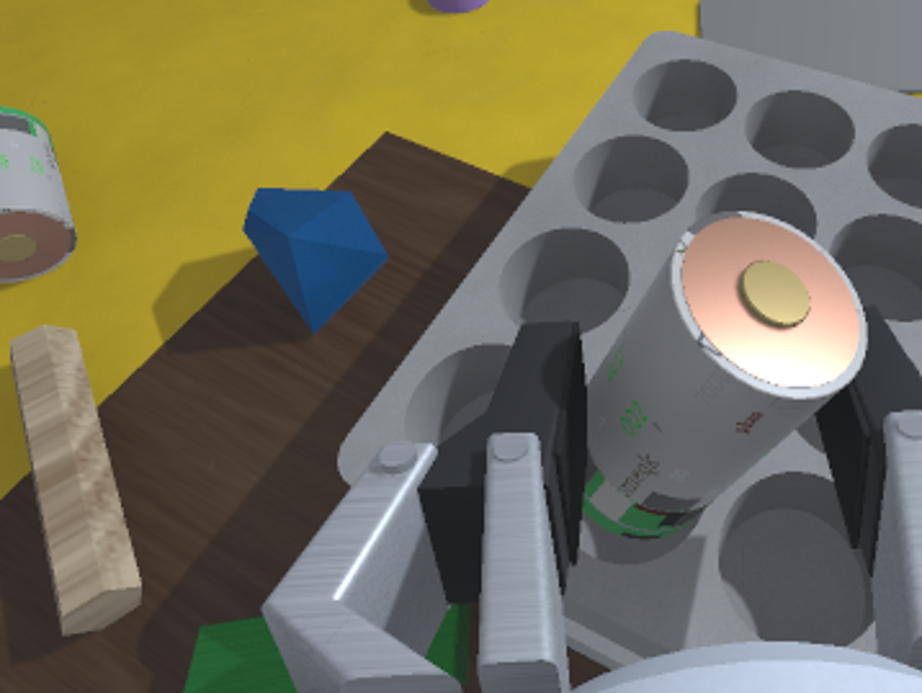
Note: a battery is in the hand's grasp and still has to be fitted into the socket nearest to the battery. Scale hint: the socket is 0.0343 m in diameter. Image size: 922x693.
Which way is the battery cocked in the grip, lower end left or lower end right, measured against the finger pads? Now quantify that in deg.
left, 23 degrees

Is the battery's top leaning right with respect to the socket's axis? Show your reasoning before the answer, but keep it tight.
Lower end at (637, 455)
50 mm back along its center line: (741, 332)
If it were straight, that would be at (619, 335)
The difference has a component of 122.5 px right
At about 6.32 px/mm, that's 122.5 / 6.32 = 19.4 mm
Its top leans asin(19.4 / 50) = 23° that way, so its lower end points left
Final answer: yes
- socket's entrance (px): (630, 478)
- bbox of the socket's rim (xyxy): [552, 403, 709, 564]
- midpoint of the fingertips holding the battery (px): (701, 367)
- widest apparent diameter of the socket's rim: 164 px
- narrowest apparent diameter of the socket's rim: 154 px
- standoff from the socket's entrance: 11.8 mm
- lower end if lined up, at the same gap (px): (627, 458)
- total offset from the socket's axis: 2.3 mm
